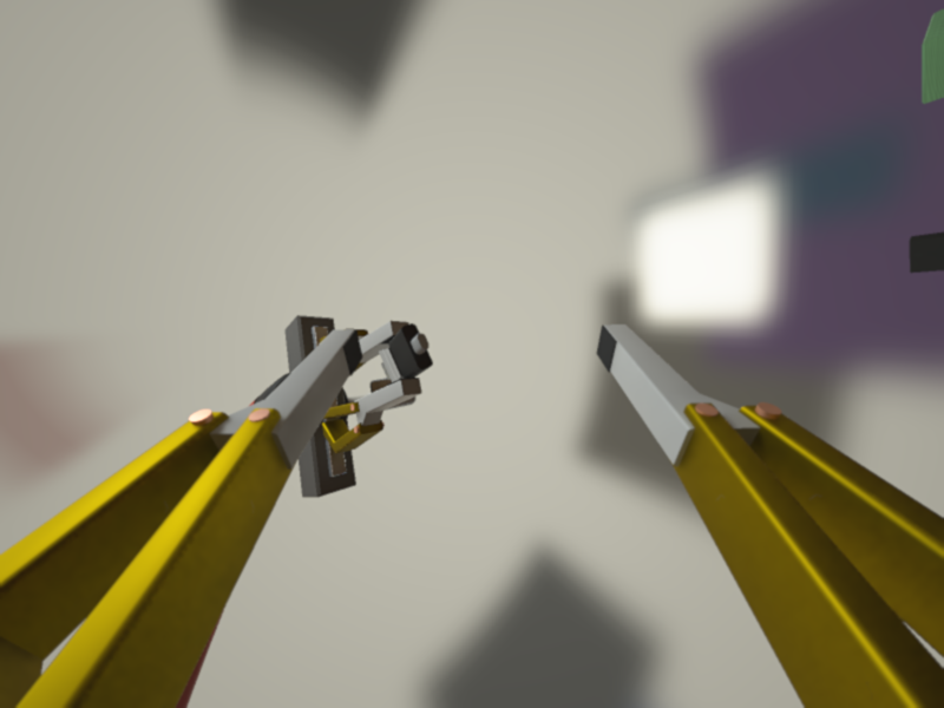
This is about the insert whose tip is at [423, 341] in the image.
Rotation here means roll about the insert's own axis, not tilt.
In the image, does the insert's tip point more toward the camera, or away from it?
toward
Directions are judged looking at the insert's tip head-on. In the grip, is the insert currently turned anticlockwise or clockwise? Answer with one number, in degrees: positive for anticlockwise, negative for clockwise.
14
